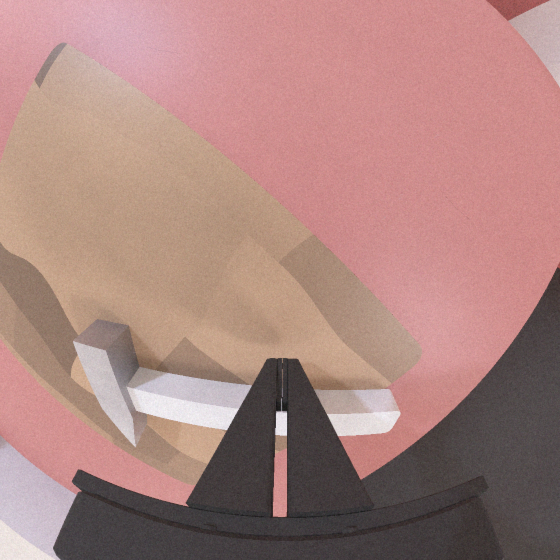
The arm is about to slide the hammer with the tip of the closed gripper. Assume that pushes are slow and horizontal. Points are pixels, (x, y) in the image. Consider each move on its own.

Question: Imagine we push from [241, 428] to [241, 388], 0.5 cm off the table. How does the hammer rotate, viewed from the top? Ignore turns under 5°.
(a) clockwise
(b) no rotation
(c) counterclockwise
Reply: c

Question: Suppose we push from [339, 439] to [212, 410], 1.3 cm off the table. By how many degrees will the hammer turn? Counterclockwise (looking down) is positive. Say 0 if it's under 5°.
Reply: 13

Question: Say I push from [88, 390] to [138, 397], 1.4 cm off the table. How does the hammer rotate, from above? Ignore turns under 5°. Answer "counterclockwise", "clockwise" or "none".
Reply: counterclockwise

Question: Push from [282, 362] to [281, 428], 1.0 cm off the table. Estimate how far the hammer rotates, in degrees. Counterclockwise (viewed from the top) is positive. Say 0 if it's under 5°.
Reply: -18

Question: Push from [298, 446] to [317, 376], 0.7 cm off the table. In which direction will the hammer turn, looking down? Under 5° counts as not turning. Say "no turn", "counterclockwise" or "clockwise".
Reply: counterclockwise

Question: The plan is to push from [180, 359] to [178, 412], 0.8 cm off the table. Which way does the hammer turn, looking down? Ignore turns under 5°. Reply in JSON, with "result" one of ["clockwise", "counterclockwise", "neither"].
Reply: {"result": "clockwise"}

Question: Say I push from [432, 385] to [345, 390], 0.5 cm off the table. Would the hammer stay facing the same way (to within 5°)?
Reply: Yes.

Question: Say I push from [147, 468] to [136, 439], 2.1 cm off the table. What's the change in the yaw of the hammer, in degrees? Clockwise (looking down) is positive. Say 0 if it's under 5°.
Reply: 0

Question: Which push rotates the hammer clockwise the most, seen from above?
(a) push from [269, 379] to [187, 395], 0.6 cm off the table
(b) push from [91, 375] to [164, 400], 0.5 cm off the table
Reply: (a)
